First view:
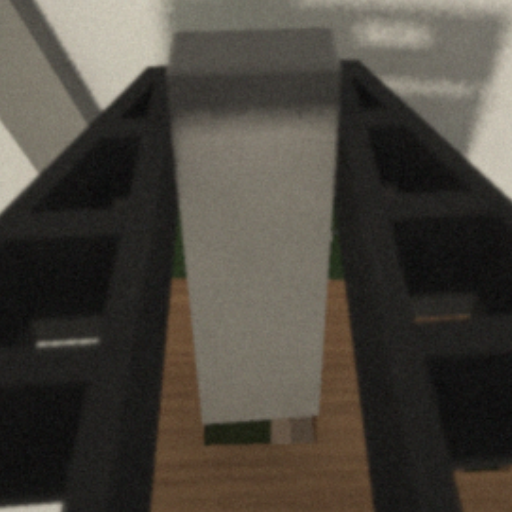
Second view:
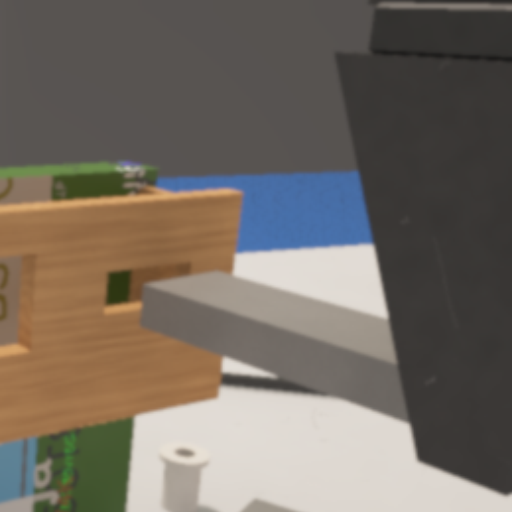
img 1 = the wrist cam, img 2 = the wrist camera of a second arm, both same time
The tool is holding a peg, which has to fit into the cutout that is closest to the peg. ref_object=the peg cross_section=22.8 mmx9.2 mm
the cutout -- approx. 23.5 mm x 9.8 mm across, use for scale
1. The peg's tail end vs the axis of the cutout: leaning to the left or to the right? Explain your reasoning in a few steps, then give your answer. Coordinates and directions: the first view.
Tip at (260, 396)
50 mm back along its center line: (257, 237)
If it were straight, that would be at (291, 236)
The difference has a component of 33.2 px to the left
At about 6.0 px/mm, that's 33.2 / 6.0 = 5.5 mm
Its tail end leans asin(5.5 / 50) = 6° that way, so its tip points to the right
=> left
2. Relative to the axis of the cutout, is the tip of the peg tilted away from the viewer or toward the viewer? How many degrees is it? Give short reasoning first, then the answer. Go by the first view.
Tip at (260, 396)
50 mm back along its center line: (257, 237)
If it were straight, that would be at (291, 236)
The difference has a component of 7.5 px toward the viewer
At about 5.31 px/mm, that's 7.5 / 5.31 = 1.4 mm
Its tail end leans asin(1.4 / 50) = 2° that way, so its tip points away from the viewer
=> away, 2 degrees
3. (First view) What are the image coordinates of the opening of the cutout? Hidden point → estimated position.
(261, 416)
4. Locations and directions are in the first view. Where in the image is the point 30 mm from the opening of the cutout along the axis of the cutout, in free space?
(277, 334)
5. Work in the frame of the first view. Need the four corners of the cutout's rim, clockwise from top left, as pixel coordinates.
(206, 391), (313, 390), (318, 442), (203, 445)
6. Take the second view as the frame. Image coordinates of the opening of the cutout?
(148, 288)
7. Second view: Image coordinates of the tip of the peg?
(176, 297)
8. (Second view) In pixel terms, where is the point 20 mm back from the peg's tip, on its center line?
(251, 321)
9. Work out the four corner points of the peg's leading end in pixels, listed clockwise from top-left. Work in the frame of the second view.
(143, 286), (212, 273), (208, 307), (139, 321)
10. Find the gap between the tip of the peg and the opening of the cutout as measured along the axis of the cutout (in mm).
8.3 mm
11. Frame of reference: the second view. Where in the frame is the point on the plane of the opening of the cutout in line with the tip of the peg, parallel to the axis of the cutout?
(152, 287)
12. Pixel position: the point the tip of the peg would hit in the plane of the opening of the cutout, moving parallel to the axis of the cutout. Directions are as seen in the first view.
(256, 417)
